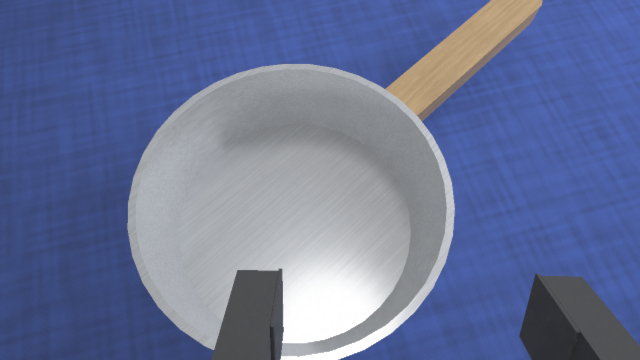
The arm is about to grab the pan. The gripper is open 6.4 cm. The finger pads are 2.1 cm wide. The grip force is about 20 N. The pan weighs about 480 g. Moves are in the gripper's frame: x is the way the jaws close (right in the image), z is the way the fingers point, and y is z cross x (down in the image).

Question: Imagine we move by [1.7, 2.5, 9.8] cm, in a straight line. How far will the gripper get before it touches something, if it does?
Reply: All the way

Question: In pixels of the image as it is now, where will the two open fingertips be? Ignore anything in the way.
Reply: [336, 207] and [469, 209]

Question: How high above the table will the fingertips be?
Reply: 2.6 cm
